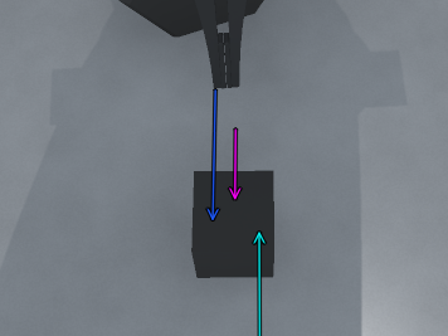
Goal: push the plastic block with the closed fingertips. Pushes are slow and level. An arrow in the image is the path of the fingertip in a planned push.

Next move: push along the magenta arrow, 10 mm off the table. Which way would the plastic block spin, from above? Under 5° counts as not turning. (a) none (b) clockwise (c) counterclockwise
a
